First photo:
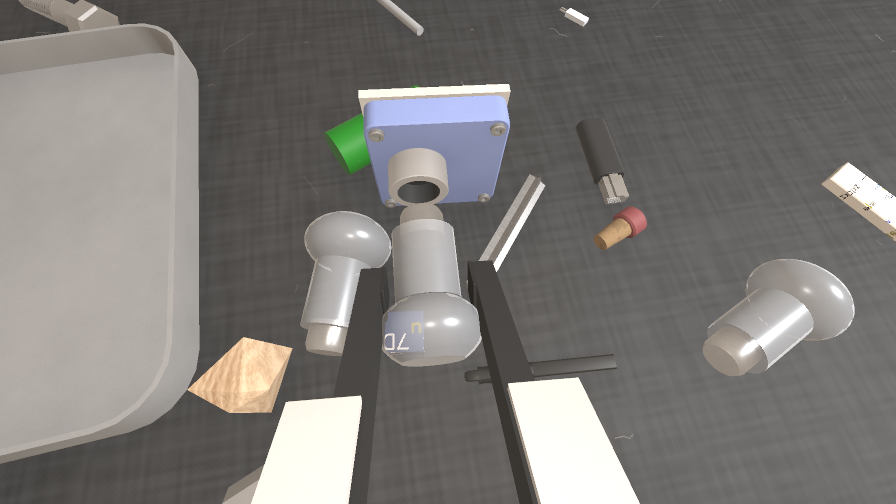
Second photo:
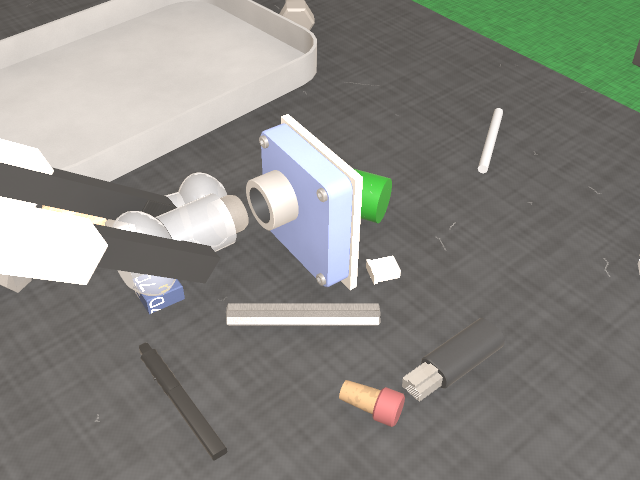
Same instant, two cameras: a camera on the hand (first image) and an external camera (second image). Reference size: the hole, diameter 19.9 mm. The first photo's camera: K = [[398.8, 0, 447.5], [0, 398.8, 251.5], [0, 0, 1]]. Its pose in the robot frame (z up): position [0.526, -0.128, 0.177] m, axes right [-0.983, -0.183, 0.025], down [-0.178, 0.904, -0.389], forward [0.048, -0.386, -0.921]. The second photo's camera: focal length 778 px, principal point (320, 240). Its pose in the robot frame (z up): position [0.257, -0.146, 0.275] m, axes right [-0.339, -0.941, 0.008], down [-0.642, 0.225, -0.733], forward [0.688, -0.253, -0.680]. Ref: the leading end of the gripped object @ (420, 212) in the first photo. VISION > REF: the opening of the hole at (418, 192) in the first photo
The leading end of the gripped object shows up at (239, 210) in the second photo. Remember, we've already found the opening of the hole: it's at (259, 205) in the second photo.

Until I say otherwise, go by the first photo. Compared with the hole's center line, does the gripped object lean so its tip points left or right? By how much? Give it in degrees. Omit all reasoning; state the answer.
Left, 1°
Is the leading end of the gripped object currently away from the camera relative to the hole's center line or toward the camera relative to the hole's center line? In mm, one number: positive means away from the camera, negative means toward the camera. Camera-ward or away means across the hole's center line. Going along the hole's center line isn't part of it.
-3
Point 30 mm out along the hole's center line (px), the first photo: (422, 251)
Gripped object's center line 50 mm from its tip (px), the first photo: (430, 322)
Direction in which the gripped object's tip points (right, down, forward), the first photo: [-0.10, -0.92, 0.38]
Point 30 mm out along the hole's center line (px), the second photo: (208, 227)
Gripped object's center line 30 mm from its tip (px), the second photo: (187, 234)
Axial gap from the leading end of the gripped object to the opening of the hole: 12 mm
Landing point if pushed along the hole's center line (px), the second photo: (259, 202)
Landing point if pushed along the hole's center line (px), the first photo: (419, 189)
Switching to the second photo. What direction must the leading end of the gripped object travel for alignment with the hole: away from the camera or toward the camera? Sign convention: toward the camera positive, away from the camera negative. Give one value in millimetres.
-2
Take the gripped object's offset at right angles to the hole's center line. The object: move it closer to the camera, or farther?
Farther
